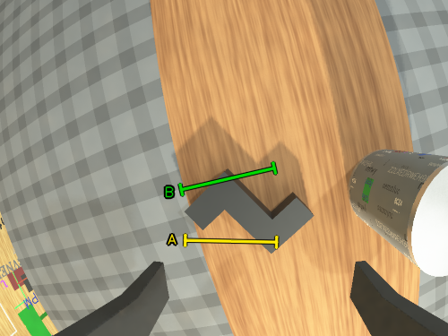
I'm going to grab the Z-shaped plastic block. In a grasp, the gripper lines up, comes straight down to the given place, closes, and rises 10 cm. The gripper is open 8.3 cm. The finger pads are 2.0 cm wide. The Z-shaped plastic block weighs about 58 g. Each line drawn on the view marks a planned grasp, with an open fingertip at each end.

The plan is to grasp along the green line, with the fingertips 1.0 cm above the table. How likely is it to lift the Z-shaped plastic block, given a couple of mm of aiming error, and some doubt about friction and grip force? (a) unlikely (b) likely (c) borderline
a
